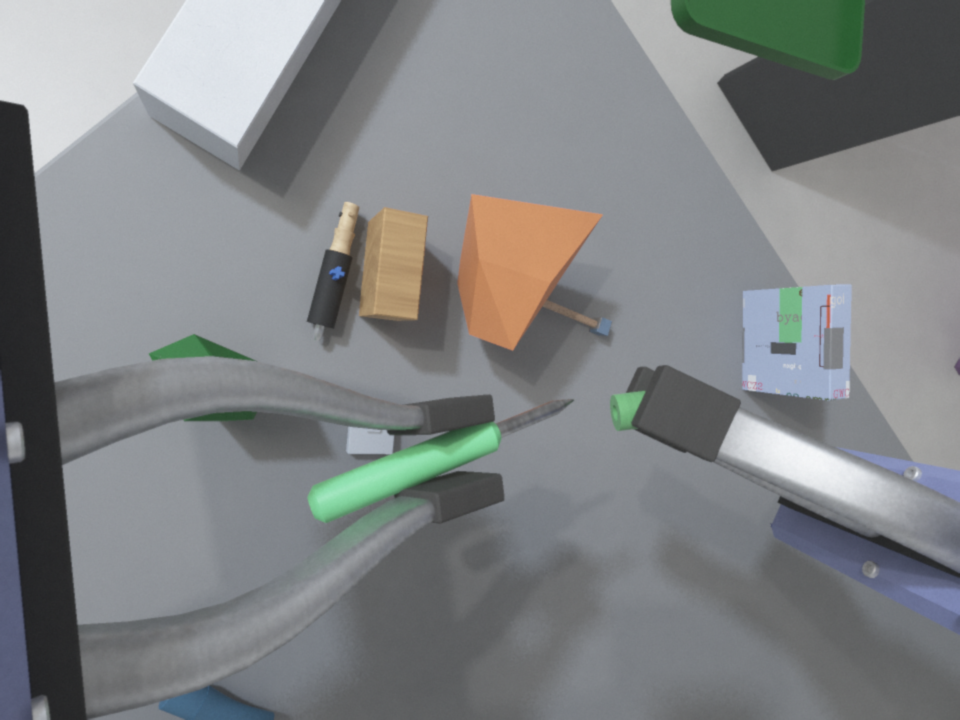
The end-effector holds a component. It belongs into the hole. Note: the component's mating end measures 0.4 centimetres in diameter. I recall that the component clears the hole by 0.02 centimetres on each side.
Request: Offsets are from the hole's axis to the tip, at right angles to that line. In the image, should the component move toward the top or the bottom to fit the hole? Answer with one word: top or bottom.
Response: bottom
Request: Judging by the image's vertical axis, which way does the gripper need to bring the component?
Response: Down
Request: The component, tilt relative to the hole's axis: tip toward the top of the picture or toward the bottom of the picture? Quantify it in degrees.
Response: up, 14°
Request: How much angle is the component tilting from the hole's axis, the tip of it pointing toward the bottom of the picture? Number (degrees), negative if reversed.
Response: -14
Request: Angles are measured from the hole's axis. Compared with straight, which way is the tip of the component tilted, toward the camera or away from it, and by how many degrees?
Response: Away from the camera, 16°
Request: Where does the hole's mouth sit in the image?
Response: (615, 412)
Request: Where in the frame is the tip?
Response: (573, 399)
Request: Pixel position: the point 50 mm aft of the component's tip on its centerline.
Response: (402, 470)
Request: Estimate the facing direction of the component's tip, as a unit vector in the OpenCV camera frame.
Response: [0.90, -0.32, 0.30]
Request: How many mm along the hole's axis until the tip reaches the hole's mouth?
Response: 10.7 mm
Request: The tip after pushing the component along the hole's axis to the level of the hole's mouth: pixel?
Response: (612, 395)
